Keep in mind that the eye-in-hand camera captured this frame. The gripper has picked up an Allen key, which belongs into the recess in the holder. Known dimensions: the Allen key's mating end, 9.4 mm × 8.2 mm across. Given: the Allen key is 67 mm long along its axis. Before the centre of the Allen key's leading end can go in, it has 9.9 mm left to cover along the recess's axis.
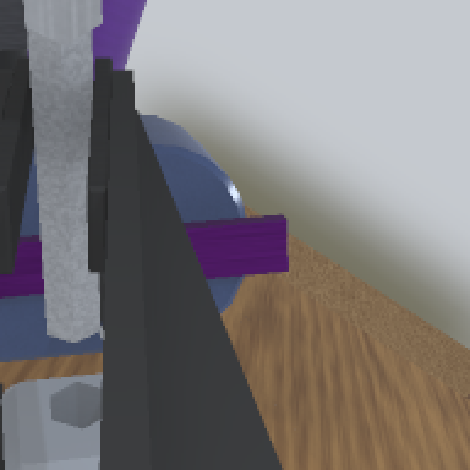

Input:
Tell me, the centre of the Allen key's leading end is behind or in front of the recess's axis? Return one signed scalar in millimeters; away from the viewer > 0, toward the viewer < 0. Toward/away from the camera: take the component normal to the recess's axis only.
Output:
6.6

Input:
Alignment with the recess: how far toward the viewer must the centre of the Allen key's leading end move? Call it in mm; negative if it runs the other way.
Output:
6.6

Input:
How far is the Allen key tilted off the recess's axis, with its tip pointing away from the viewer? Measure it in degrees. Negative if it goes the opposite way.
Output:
1.6

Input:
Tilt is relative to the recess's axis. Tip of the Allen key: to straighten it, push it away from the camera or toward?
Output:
Toward

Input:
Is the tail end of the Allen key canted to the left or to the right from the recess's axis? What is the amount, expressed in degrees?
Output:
Left, 0.5°

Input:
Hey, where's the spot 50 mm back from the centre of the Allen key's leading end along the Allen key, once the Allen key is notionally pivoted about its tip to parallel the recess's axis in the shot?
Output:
[62, 22]

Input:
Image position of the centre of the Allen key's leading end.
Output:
[73, 325]

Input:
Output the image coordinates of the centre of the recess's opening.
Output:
[79, 404]

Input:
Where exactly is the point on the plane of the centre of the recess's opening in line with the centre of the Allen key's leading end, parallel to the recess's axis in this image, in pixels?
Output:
[75, 374]

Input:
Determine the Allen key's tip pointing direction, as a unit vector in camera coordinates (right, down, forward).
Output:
[0.01, 0.88, 0.47]

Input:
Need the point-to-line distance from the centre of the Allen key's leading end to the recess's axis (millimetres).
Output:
6.6 mm
